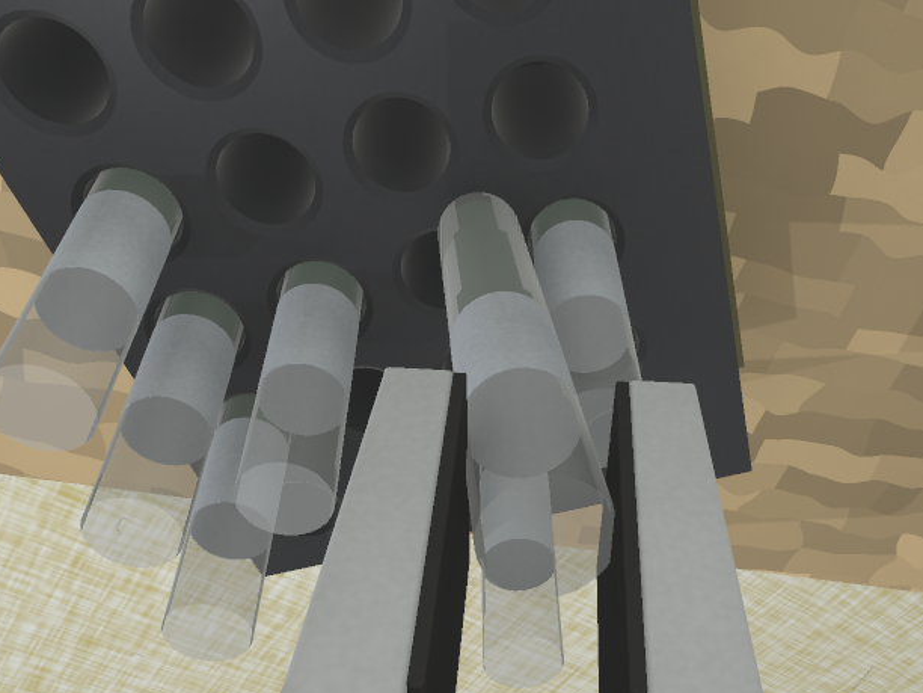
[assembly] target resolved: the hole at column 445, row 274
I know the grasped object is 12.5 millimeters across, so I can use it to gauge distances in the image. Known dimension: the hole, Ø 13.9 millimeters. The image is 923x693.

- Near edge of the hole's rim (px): (445, 234)
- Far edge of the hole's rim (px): (445, 313)
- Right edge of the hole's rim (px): (489, 276)
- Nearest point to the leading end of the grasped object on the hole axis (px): (445, 278)
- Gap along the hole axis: 1.2 mm
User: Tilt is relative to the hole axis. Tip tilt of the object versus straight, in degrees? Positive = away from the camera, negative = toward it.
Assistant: +10.5°
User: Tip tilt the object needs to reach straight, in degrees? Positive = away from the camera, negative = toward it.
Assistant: -10.5°
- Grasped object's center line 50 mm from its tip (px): (509, 369)
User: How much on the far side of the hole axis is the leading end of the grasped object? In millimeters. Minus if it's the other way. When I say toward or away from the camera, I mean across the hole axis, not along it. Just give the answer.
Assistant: -8.1
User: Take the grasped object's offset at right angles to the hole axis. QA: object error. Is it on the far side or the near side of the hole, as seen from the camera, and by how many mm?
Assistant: Near side, 8.1 mm
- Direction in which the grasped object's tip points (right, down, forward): [-0.16, -0.56, 0.81]
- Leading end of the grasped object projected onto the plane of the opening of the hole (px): (478, 228)
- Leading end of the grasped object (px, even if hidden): (479, 232)
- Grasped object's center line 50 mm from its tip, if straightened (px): (483, 438)
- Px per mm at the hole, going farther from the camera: 5.7
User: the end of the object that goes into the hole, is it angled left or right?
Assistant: left
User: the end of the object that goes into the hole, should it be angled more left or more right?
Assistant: right
